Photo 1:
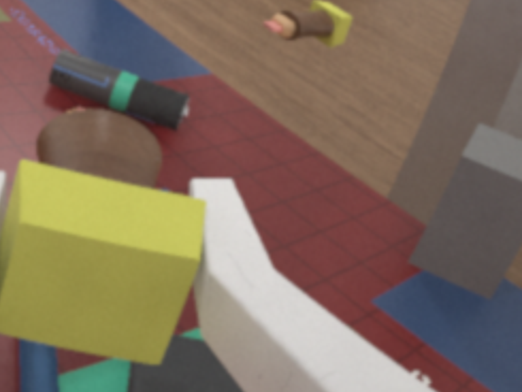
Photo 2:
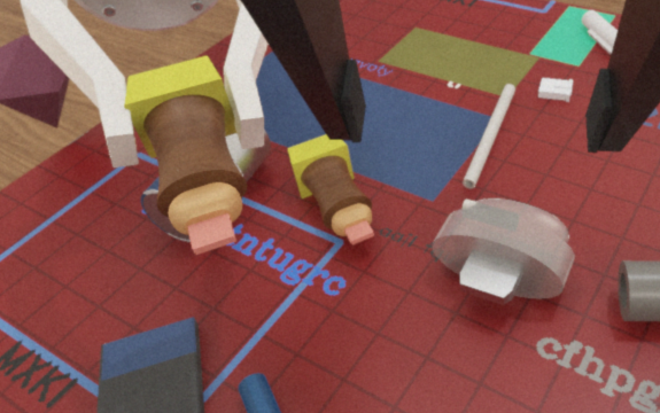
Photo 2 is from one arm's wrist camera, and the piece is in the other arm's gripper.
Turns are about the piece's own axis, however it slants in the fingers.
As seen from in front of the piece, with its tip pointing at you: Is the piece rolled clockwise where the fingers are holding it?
No
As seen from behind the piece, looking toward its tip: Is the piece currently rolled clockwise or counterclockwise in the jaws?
Clockwise
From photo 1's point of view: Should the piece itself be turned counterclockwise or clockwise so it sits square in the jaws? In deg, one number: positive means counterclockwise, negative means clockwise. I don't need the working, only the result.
12
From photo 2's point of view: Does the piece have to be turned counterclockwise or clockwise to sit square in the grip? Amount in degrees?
Clockwise, 12°
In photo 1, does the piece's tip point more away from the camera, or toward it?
Away
